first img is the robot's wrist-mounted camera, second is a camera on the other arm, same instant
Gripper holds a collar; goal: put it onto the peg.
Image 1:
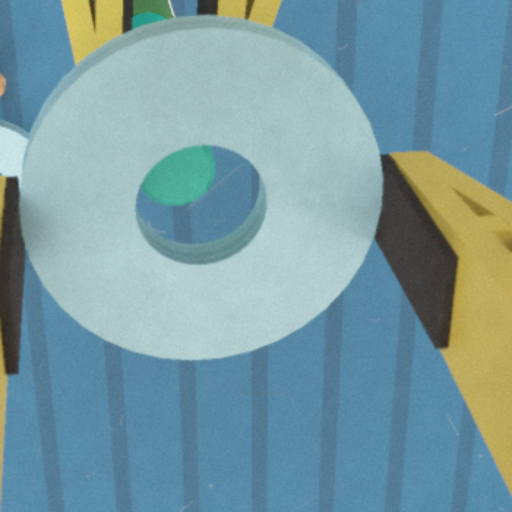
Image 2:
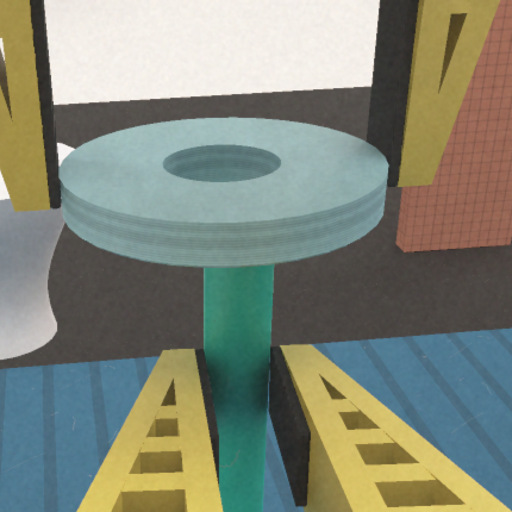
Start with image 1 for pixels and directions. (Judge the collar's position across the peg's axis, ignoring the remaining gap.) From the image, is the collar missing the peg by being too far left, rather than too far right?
No
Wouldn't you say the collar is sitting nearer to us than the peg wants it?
No
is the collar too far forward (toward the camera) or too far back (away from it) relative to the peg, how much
too far back, 2 mm
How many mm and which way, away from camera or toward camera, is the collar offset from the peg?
2 mm away from the camera.
